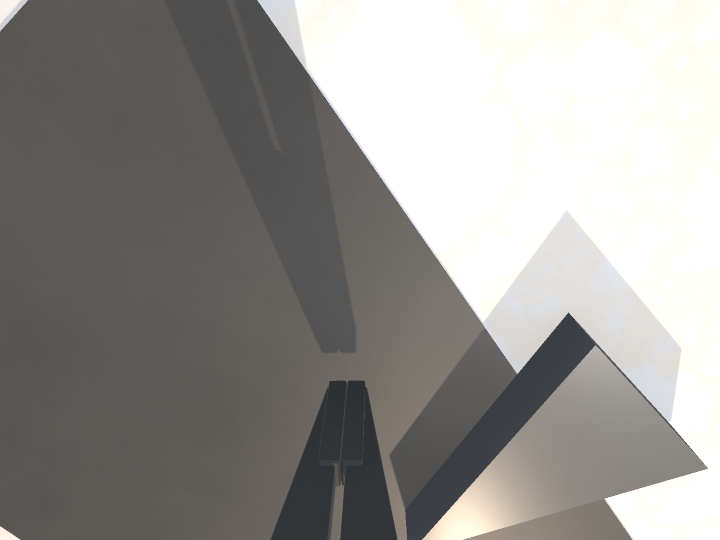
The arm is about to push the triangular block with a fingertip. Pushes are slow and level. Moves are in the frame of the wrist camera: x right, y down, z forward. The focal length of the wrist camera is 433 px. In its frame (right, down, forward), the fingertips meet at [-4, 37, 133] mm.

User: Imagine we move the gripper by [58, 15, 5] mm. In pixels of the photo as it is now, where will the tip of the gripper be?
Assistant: [532, 434]

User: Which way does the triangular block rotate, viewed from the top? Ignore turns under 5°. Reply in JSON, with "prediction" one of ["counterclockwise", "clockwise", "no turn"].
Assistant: {"prediction": "no turn"}

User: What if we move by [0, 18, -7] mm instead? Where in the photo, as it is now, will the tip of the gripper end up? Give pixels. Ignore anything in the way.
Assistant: [347, 460]

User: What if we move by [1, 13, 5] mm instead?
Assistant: [350, 428]
